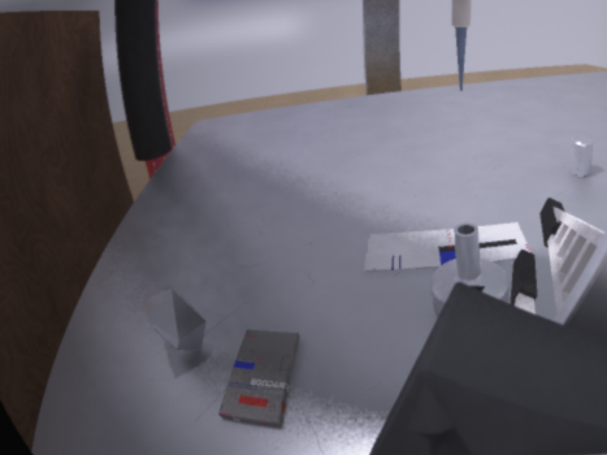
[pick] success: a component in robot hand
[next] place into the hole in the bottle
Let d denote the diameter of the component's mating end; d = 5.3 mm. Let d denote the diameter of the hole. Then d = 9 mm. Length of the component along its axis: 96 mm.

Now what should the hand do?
It's lined up and straight, so guide it straight in.
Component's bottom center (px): [461, 90]
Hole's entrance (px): [466, 229]
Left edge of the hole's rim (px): [457, 229]
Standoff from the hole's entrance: 72 mm
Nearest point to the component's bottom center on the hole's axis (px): [461, 90]
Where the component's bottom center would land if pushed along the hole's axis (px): [466, 229]
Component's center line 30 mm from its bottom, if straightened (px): [461, 23]
